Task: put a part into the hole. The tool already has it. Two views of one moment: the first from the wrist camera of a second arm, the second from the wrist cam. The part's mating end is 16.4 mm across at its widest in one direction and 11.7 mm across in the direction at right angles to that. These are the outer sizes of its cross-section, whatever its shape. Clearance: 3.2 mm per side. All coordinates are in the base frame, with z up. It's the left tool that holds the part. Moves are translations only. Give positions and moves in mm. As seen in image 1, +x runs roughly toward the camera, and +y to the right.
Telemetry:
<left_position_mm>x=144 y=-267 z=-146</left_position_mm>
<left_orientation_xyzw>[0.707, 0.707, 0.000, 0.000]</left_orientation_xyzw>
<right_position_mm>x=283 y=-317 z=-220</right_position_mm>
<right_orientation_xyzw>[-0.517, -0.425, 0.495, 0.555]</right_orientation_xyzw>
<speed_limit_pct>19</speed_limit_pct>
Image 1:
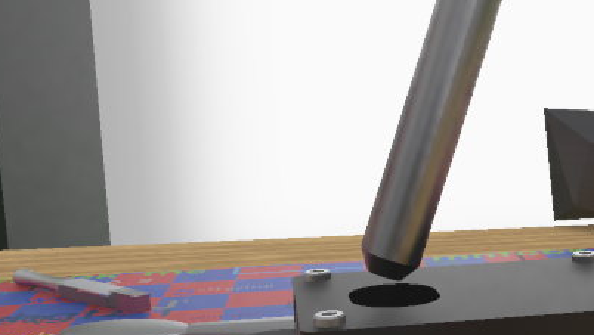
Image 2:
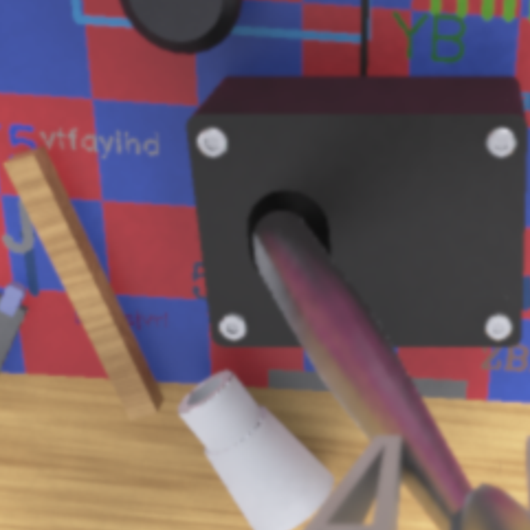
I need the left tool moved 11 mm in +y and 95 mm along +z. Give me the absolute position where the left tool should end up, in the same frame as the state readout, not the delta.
x=144 y=-256 z=-51
